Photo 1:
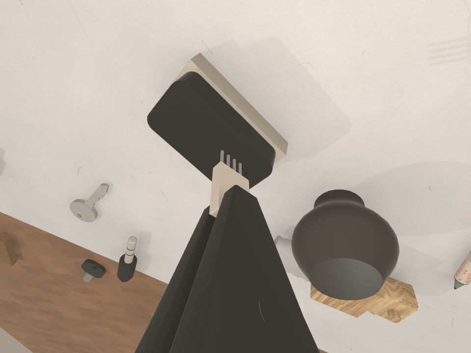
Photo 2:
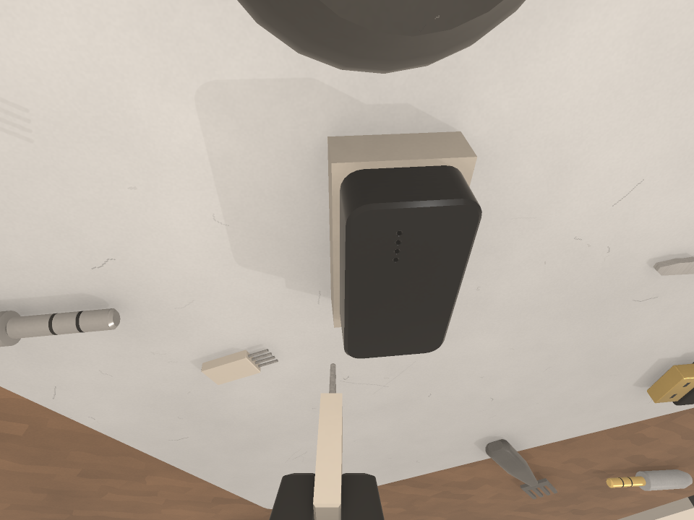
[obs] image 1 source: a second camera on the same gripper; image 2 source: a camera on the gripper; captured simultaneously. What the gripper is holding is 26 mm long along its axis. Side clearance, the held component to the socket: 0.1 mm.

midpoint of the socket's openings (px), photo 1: (240, 167)
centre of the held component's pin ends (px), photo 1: (231, 157)
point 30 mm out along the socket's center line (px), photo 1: (221, 215)
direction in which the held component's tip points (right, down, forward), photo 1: [-0.01, -0.66, 0.75]
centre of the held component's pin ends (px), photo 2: (333, 380)
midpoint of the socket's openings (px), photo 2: (397, 247)
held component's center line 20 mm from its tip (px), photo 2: (329, 483)
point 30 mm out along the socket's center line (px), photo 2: (434, 373)
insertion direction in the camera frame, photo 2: [-0.11, -0.69, 0.71]
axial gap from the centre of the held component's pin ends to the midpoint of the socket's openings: 22.9 mm
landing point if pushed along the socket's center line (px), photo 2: (325, 289)
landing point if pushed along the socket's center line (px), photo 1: (245, 126)
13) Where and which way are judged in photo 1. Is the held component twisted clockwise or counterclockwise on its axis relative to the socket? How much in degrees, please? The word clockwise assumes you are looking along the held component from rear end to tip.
0°
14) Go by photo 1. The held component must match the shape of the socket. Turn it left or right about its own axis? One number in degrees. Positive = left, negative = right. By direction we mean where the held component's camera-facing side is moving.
0
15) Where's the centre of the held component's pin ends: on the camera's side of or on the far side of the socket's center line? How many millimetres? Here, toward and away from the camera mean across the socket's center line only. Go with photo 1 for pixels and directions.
camera's side, 19.1 mm
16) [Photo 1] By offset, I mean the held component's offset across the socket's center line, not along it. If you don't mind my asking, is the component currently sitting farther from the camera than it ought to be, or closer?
closer
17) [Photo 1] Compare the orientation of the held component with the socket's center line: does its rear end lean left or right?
right
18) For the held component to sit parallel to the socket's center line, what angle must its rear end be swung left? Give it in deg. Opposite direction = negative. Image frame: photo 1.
15
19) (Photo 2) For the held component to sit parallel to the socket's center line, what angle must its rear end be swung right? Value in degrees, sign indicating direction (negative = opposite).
4
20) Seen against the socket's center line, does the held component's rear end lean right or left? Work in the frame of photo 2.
left
